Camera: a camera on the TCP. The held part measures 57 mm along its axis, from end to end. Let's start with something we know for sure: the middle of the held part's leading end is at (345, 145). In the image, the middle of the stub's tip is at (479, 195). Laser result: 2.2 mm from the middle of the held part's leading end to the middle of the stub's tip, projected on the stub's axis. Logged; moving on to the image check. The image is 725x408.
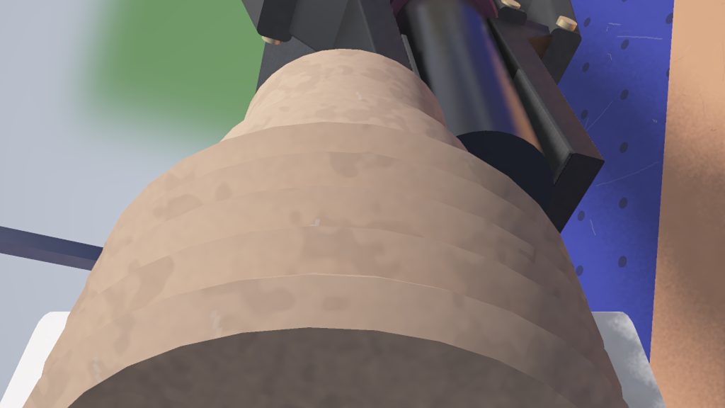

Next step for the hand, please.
Shift the held part 18.5 mm to the right and 12.6 mm further from the camera. Then slide it straight on.
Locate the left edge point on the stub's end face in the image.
(407, 203)
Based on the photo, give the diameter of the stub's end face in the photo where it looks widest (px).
148 px
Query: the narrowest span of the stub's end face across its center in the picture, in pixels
119 px
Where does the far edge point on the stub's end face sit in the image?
(483, 251)
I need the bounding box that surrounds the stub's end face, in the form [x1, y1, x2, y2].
[407, 130, 553, 252]
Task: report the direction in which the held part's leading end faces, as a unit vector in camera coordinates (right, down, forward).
[0.00, -0.57, 0.82]
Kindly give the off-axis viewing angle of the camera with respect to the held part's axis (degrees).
29.6°
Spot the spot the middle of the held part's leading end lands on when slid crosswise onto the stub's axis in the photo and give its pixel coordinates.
(482, 203)
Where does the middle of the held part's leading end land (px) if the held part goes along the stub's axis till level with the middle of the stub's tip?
(345, 137)
